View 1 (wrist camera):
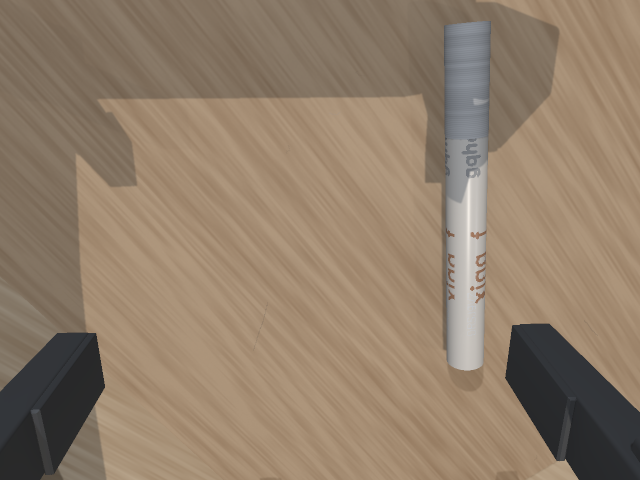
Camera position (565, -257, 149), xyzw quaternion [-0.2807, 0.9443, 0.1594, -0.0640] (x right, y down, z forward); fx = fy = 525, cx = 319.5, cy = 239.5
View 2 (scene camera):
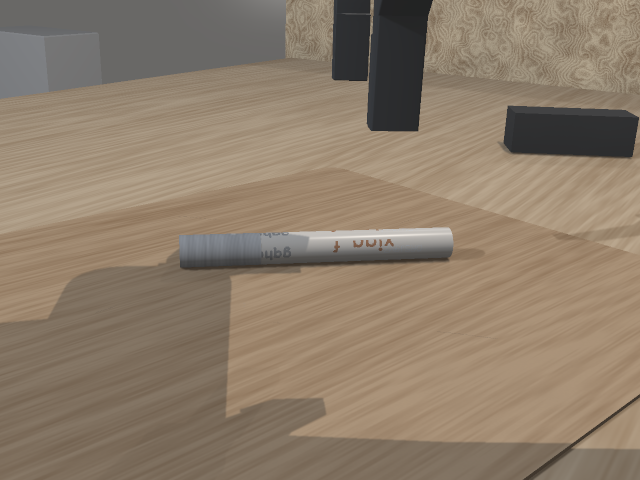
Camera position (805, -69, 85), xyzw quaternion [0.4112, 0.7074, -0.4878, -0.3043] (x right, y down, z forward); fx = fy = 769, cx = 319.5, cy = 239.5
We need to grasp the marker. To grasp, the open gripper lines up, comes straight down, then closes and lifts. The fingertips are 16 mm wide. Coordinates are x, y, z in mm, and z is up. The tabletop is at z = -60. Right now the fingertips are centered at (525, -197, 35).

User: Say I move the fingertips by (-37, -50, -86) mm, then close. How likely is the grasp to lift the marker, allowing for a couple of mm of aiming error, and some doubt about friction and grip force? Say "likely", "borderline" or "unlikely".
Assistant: borderline
